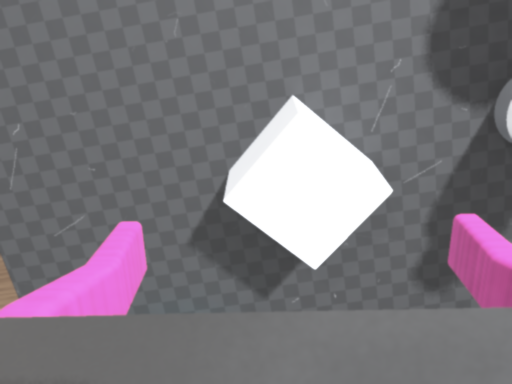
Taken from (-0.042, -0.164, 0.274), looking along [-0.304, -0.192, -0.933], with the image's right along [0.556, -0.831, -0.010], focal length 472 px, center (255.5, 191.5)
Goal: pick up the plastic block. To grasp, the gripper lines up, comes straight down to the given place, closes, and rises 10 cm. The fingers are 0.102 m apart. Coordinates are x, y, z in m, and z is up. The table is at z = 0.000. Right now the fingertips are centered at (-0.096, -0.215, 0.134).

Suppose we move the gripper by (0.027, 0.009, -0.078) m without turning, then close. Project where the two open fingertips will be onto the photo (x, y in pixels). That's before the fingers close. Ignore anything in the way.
(194, 118) and (412, 112)

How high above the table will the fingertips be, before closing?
0.055 m

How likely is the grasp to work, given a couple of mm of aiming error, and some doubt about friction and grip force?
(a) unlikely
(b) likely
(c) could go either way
a

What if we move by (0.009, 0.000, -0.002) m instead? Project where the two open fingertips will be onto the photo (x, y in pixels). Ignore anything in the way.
(158, 225) and (466, 218)

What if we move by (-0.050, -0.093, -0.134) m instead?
(276, 278) and (429, 274)

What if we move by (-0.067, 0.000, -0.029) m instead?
(85, 329) and (319, 325)

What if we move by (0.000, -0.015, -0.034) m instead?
(196, 227) and (447, 221)

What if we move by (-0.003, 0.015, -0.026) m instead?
(120, 203) and (389, 197)

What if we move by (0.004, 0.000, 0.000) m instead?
(149, 239) and (458, 232)
